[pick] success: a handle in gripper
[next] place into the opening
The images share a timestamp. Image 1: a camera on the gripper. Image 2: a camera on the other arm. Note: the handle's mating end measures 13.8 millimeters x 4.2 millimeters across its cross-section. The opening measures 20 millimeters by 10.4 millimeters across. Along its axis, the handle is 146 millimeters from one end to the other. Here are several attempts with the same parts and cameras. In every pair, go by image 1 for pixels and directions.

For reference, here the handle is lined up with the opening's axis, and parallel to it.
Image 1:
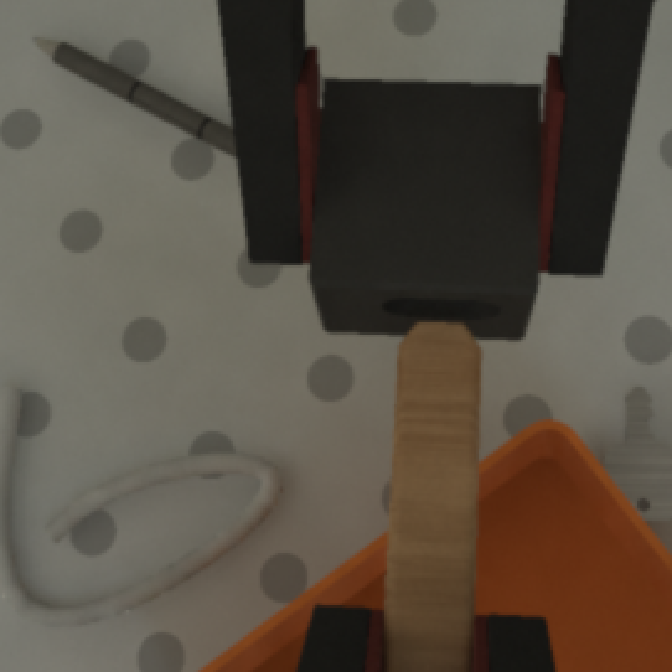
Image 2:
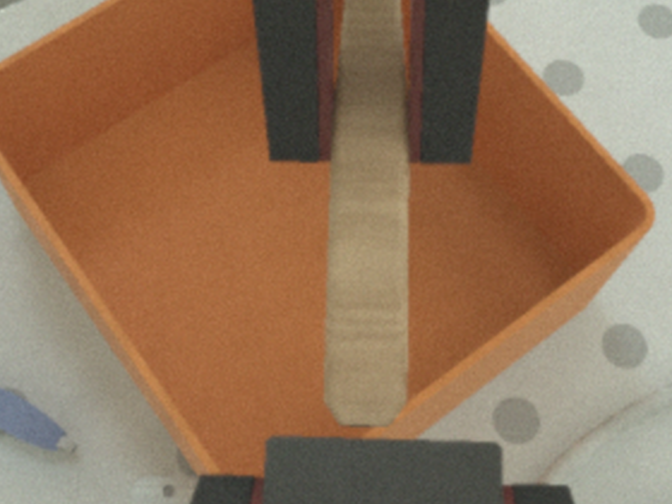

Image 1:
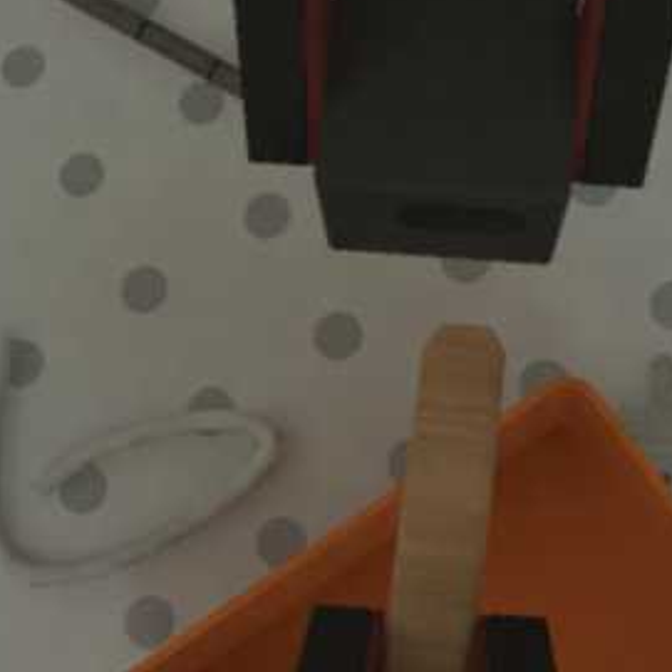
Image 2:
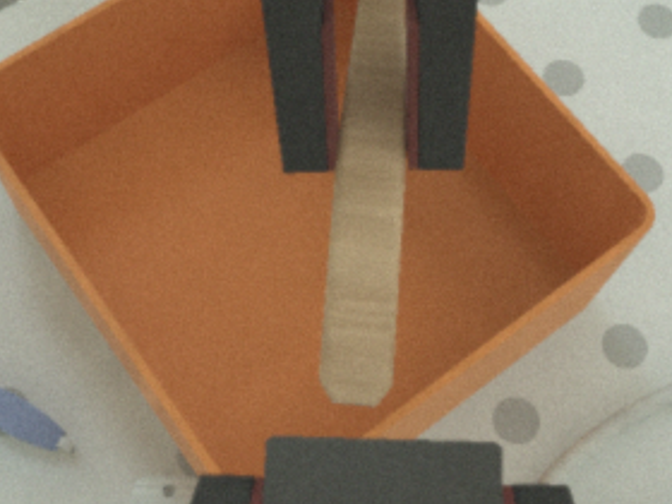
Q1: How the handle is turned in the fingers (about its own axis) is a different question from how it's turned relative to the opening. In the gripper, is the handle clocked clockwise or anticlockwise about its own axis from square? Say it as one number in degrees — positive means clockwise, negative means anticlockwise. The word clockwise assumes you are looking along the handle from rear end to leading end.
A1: -6.9
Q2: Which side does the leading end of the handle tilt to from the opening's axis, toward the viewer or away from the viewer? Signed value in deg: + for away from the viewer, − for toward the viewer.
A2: -0.1
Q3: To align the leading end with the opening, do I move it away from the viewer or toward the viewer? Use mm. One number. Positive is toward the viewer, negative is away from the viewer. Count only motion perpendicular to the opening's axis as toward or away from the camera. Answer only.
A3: 23.6
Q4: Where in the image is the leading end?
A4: [467, 326]
